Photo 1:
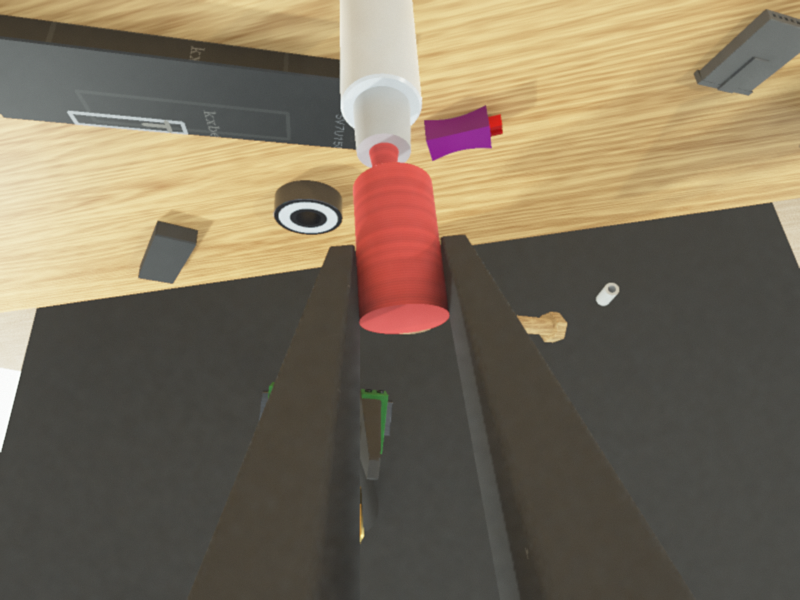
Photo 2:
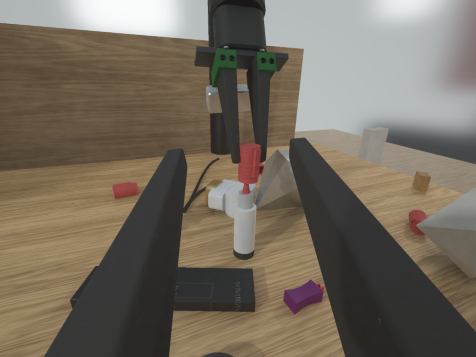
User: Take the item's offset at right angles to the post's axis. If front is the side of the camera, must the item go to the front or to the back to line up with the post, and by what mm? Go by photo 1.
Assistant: To the back, 1.7 mm.
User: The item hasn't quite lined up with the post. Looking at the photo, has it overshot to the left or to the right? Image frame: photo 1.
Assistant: It has overshot to the right.
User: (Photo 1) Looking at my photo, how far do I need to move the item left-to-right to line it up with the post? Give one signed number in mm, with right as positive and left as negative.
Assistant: -1.7 mm
